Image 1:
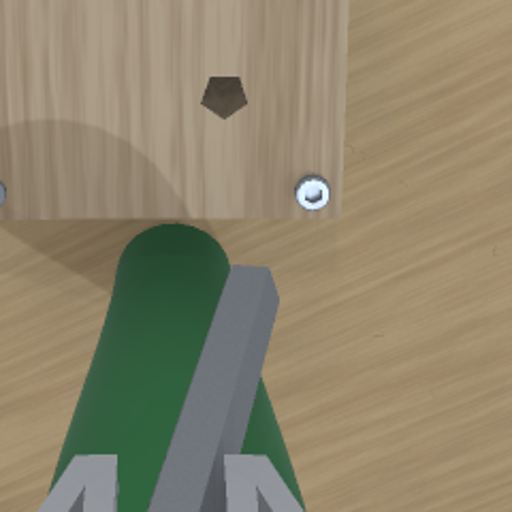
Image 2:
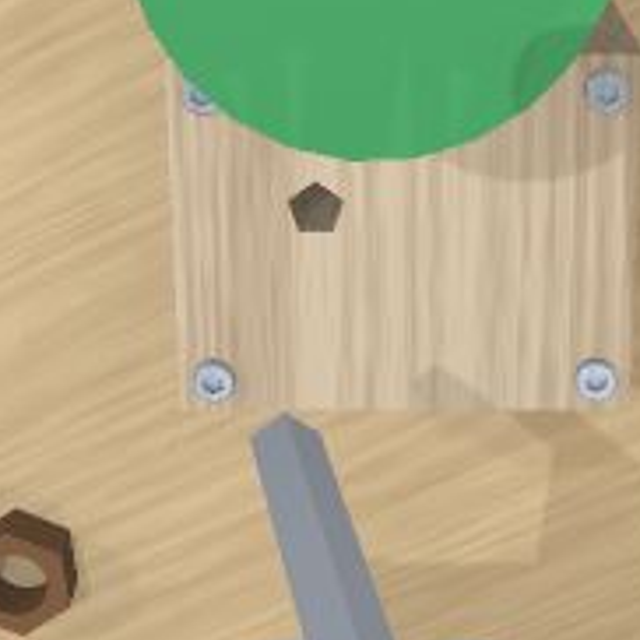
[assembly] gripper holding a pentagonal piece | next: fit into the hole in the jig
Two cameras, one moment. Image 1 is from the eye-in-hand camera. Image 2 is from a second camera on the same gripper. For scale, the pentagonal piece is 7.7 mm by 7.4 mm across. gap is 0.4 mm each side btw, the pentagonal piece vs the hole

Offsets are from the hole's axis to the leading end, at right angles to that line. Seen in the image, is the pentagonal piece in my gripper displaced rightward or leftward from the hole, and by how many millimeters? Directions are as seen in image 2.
Leftward, 0.6 mm
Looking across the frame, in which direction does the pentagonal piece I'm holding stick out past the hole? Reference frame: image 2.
To the left.
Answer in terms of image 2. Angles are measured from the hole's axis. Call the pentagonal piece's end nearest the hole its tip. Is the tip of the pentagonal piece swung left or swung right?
It's swung left.
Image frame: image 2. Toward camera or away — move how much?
0.8 mm toward the camera.
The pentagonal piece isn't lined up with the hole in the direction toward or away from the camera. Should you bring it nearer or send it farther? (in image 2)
Nearer
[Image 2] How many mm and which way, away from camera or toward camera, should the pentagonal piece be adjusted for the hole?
0.8 mm toward the camera.
